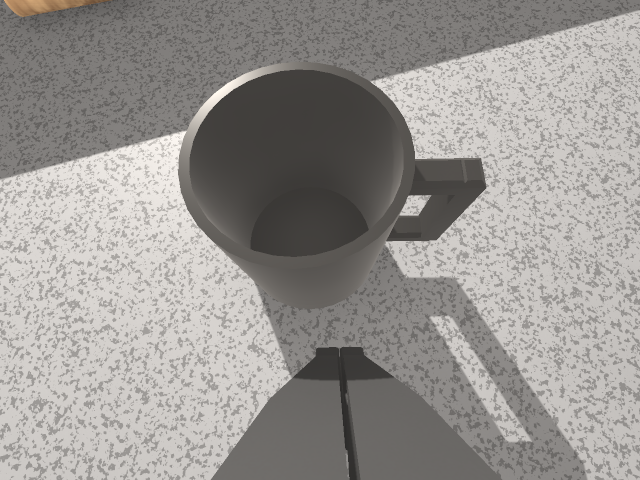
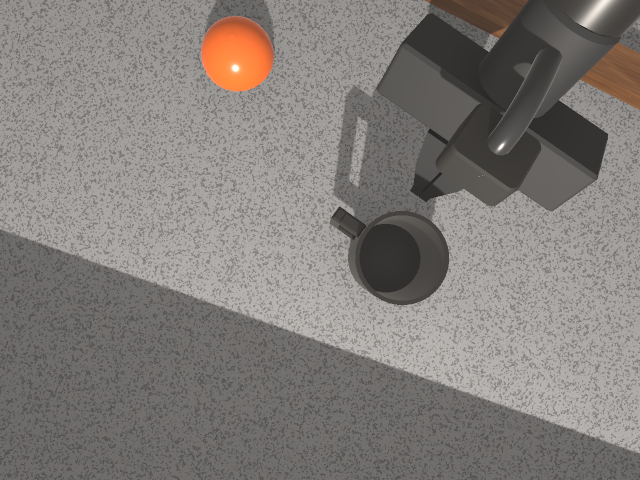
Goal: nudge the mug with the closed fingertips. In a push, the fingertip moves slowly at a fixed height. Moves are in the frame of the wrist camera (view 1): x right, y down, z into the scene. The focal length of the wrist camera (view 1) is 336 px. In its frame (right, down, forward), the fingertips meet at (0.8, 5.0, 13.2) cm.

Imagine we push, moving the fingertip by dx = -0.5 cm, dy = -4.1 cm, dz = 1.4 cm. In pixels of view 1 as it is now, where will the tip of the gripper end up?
(327, 261)

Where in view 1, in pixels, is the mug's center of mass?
(319, 216)

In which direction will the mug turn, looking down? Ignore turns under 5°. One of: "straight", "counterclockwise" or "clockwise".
straight

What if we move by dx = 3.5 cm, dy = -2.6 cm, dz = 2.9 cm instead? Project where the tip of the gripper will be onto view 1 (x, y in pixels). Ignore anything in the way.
(409, 289)

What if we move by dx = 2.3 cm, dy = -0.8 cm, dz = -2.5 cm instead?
(417, 370)

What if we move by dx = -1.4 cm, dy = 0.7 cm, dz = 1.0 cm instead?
(304, 373)

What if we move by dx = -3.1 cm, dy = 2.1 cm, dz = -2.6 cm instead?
(244, 462)

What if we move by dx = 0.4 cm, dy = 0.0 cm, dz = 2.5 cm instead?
(345, 346)

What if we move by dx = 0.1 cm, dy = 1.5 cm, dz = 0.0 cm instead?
(341, 404)
